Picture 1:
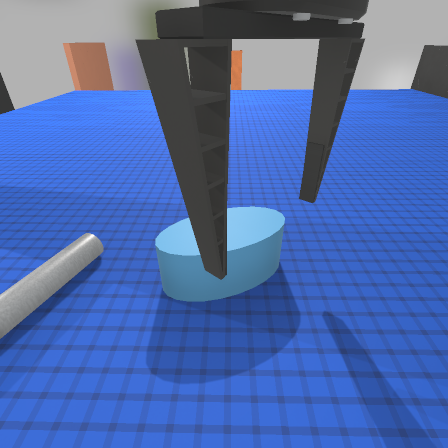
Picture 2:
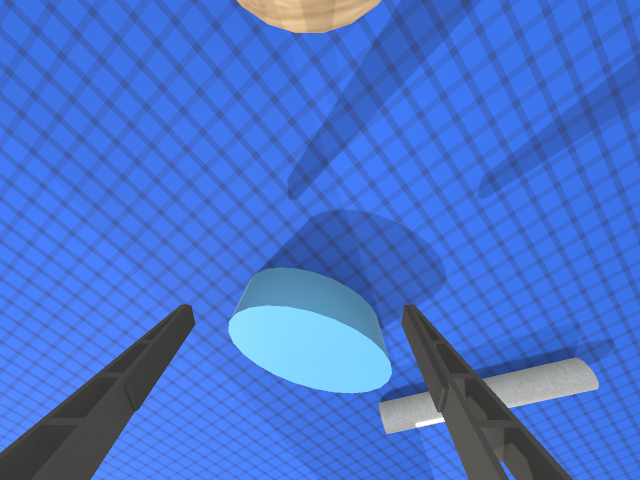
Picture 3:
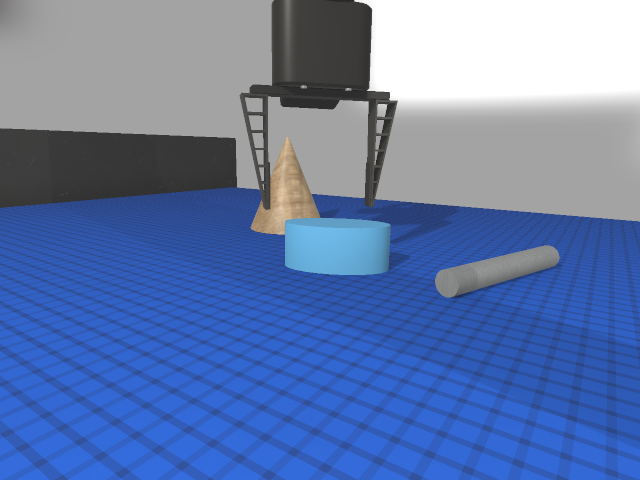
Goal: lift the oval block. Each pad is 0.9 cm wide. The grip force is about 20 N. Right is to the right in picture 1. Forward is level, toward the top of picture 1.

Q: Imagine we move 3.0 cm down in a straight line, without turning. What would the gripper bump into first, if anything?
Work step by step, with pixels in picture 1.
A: Path of the gripper's tip: (269, 229) to (265, 271)
Height above the table: 4.2 cm to 1.2 cm
Nothing is in the way.
Answer: Nothing
